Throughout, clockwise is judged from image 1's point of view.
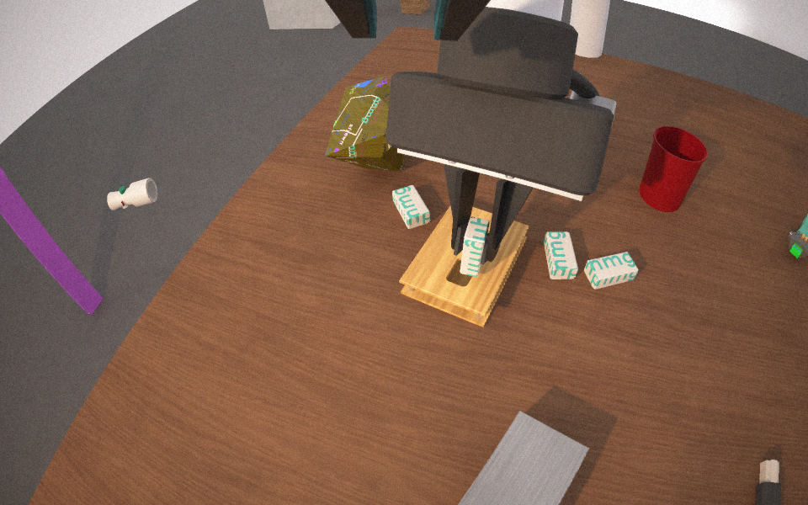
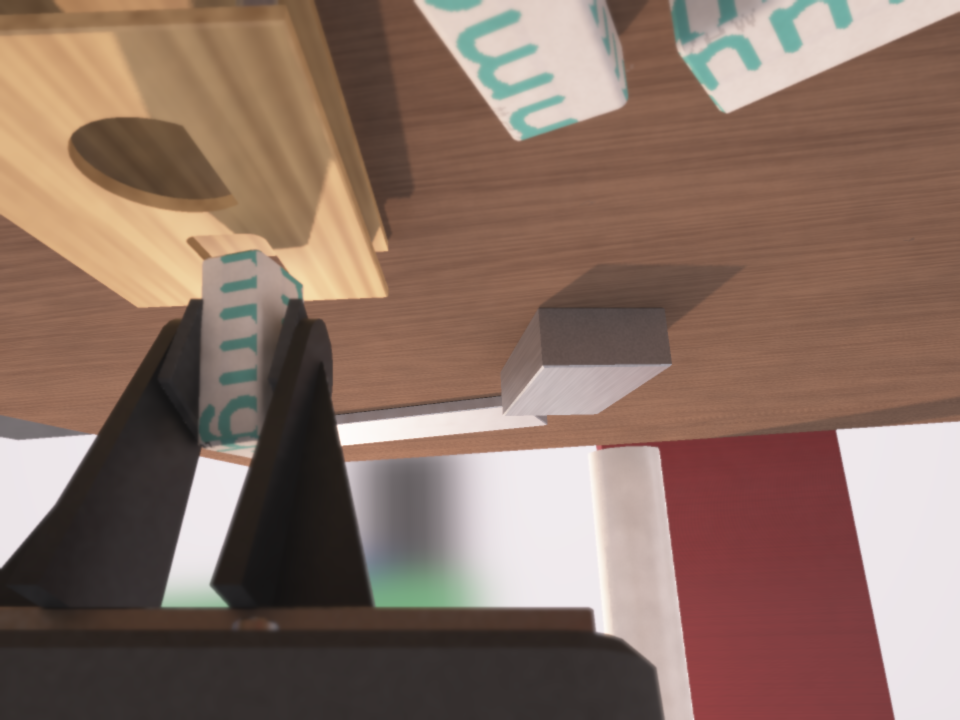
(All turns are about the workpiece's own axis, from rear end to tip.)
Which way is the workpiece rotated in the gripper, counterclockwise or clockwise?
counterclockwise
